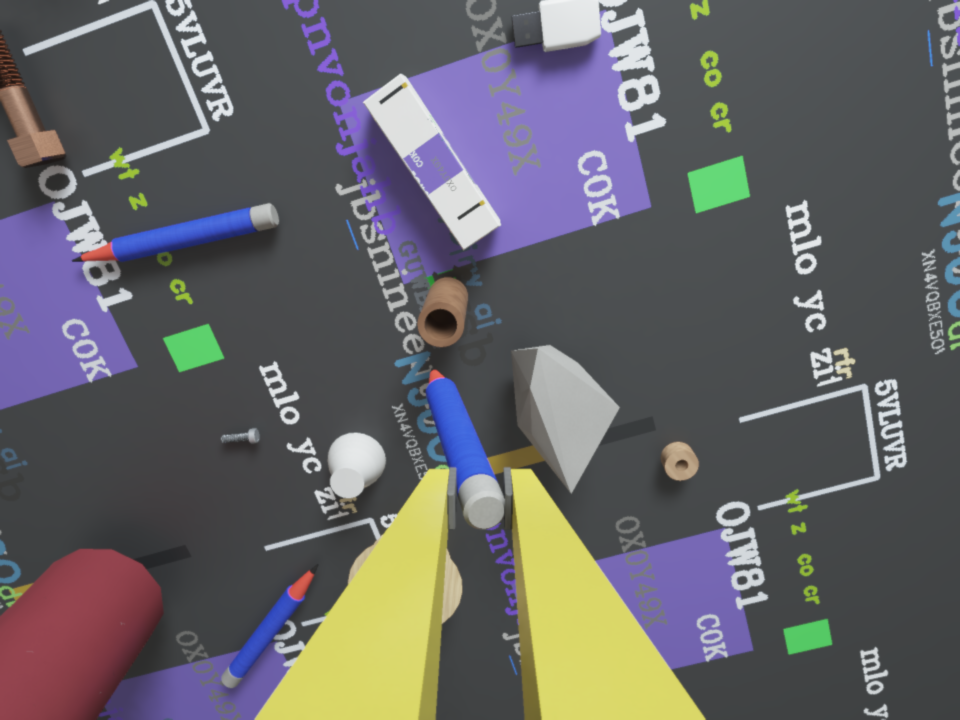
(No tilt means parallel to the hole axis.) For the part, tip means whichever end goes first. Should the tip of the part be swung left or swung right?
It should be swung right.

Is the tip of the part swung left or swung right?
It's swung left.

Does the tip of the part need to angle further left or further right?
Further right

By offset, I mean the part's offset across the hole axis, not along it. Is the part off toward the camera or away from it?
away

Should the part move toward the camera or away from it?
toward

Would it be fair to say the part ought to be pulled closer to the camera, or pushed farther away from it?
pulled
